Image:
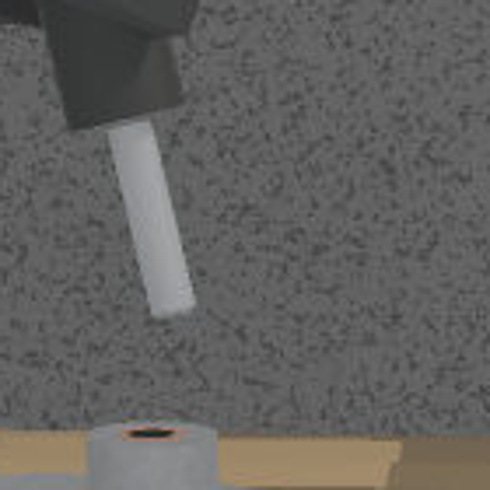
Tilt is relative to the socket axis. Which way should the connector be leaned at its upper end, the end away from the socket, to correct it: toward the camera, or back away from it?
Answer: Toward the camera
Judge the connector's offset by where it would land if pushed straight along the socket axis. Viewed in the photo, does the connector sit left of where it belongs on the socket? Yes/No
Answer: No
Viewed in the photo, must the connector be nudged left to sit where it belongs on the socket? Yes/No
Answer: Yes
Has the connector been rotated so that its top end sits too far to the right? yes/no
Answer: no
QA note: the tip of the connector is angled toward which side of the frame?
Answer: Right
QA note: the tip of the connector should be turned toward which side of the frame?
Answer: Left
